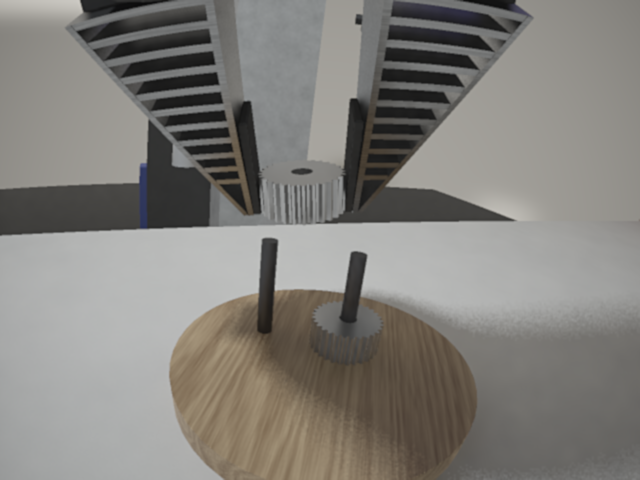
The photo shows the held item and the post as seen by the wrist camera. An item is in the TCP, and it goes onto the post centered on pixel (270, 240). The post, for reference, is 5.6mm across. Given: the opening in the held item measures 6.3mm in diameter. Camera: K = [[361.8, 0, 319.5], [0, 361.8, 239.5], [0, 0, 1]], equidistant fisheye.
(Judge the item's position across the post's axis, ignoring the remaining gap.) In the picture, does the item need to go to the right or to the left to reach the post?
It needs to go to the left.

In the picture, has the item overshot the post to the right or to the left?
It has overshot to the right.

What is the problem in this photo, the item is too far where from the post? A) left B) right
B

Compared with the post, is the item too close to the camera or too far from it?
Too close

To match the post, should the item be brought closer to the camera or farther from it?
Farther

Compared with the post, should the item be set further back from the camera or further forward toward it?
Further back

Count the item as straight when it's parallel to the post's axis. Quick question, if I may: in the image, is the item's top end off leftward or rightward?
It is off 7.4° leftward.

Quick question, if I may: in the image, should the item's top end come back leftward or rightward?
It should come back 7.4° rightward.

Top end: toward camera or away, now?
toward

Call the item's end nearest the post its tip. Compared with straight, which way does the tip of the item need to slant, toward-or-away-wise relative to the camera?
Toward the camera
